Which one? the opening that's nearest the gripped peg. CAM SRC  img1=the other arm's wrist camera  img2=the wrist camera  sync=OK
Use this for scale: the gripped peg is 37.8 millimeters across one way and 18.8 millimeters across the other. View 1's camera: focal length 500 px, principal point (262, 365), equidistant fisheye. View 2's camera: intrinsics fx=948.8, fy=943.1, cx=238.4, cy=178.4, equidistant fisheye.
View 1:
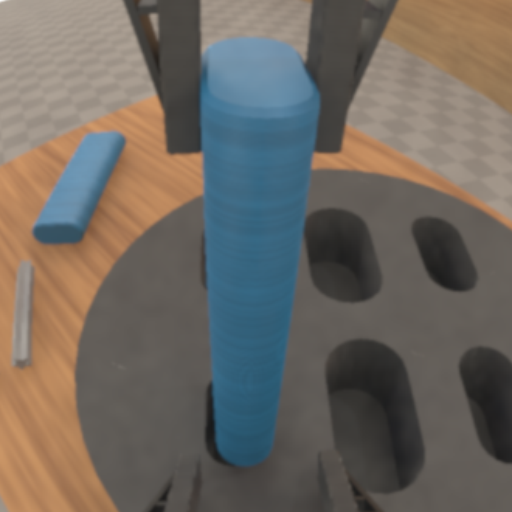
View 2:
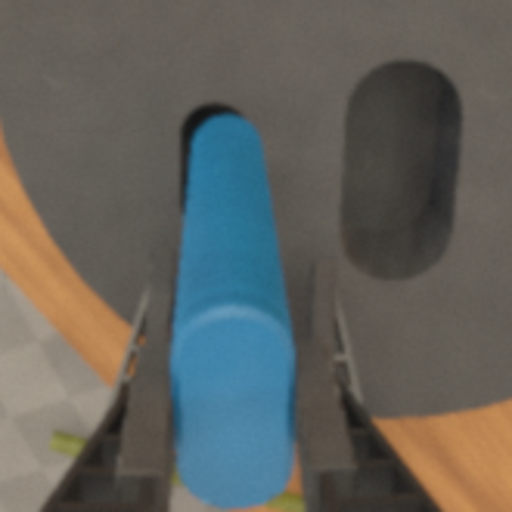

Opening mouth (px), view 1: (232, 416)
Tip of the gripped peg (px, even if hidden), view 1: (243, 417)
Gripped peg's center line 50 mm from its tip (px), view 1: (245, 324)
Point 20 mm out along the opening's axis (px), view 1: (228, 386)
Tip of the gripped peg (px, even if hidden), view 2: (228, 182)
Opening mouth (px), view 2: (214, 169)
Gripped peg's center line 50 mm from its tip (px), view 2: (230, 251)
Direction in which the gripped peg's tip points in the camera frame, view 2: [-0.02, -0.30, 0.95]
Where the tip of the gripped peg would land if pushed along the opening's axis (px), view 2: (228, 178)
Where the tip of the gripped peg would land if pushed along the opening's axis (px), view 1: (243, 422)
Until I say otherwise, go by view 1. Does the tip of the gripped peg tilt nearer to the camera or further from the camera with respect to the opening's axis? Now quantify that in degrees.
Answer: Nearer, 1°
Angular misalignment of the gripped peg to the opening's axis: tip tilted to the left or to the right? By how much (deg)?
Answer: Left, 3°
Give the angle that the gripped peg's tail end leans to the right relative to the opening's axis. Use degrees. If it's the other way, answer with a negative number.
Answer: 3
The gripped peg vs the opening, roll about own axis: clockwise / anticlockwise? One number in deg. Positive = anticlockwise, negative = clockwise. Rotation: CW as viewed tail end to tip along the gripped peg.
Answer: 2
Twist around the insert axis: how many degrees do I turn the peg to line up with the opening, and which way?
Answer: 2°, clockwise
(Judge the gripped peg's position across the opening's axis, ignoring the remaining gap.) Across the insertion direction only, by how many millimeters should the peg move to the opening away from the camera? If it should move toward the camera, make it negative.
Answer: +2.6 mm
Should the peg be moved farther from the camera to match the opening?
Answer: Yes
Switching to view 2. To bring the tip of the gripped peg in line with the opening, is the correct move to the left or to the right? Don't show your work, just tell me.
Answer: Left
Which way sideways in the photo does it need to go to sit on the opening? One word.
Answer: left
